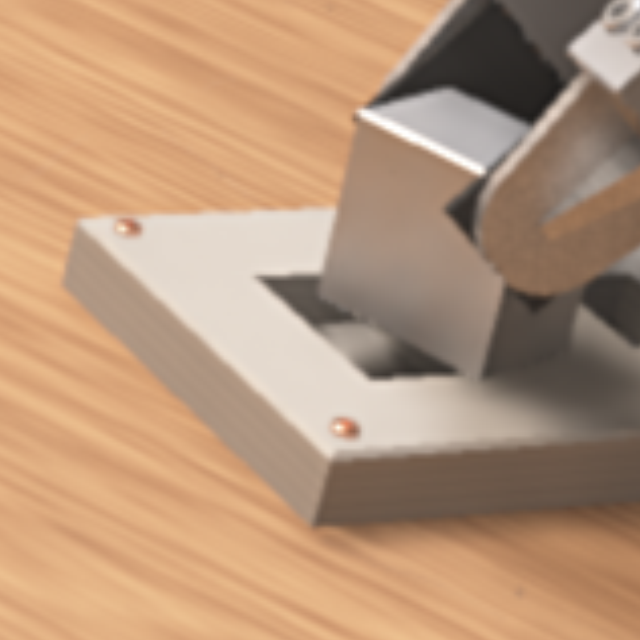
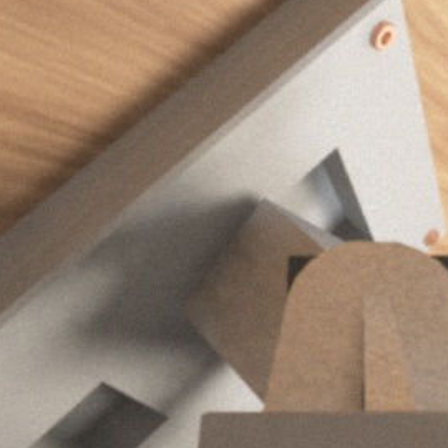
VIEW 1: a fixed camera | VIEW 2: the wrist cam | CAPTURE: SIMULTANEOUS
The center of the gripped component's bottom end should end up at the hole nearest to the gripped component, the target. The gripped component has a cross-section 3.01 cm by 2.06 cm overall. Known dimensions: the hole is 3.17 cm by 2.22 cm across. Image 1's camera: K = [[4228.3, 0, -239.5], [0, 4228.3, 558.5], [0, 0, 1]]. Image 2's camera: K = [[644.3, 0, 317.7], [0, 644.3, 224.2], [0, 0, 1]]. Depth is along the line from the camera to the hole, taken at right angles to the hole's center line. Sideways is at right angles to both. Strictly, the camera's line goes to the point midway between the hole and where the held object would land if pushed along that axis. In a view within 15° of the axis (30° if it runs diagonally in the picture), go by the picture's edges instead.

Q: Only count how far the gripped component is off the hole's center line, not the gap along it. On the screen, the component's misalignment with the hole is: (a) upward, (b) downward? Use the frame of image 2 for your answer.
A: (b) downward

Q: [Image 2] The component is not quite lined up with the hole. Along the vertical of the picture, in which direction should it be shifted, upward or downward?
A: Upward

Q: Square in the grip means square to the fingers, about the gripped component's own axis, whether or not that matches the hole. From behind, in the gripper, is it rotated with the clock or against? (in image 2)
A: against

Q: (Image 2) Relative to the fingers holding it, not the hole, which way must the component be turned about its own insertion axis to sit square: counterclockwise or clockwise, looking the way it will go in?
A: Clockwise

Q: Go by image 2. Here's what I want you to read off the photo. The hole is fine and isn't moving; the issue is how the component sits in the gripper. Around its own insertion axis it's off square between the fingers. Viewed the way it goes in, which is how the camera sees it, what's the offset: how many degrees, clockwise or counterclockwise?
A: 32 degrees counterclockwise

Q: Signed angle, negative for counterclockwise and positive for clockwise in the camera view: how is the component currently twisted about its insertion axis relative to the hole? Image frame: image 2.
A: -18°

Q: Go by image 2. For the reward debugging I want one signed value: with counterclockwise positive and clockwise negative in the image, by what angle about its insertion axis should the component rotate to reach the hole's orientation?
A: -18°

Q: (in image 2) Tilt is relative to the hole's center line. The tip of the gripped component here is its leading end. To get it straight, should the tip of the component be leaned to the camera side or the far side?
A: Lean it 2° to the far side.

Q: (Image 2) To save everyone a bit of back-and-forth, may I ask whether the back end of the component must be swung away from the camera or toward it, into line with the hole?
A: Toward

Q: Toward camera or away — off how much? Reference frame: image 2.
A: 5 mm toward the camera.
